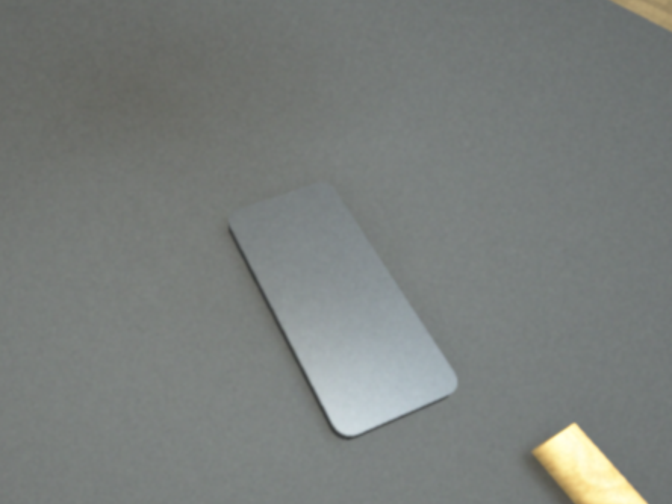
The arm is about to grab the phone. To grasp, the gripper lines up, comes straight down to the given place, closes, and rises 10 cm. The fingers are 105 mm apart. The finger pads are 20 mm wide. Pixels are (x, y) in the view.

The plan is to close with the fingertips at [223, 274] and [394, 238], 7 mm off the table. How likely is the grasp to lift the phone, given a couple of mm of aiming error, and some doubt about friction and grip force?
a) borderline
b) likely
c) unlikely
a
